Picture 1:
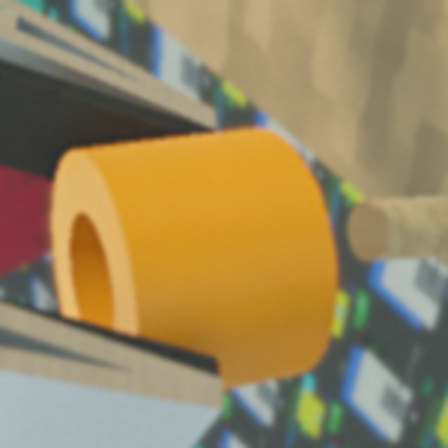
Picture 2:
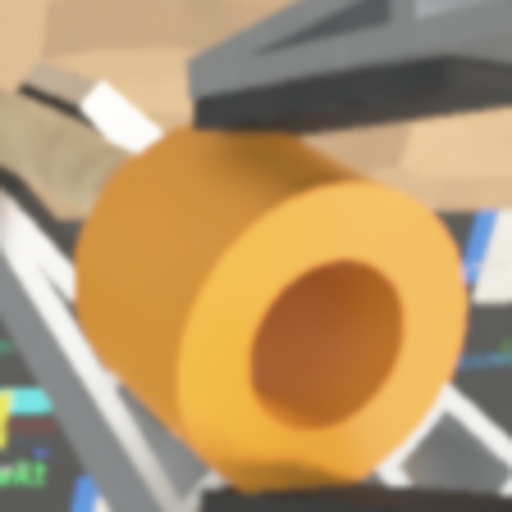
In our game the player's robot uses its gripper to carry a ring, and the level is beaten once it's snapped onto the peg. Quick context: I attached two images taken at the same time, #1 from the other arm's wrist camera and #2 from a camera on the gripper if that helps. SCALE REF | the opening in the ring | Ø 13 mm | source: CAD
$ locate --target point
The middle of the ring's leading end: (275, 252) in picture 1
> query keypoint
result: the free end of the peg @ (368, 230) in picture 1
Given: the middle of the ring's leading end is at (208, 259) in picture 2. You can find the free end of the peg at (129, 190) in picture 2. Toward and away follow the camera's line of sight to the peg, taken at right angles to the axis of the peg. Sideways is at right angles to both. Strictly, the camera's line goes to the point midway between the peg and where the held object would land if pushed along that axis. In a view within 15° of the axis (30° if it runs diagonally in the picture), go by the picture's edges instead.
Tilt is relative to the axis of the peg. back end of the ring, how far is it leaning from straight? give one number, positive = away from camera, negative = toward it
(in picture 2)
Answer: -11.0°
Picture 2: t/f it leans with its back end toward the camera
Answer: true
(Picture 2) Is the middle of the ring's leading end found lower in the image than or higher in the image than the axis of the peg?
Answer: Lower
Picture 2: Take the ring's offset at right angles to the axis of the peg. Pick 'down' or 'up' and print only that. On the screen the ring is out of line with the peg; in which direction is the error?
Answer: down
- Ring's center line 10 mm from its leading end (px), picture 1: (179, 268)
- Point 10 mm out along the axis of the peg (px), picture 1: (289, 232)
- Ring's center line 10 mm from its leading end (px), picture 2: (269, 303)
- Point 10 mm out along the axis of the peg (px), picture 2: (202, 229)
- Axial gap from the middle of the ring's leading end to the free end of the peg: 12.2 mm
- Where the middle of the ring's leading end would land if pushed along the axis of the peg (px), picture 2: (119, 210)
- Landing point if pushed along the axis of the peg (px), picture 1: (372, 247)
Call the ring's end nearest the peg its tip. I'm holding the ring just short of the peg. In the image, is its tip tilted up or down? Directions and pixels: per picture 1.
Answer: Up
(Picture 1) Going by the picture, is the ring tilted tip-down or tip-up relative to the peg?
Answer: tip-up
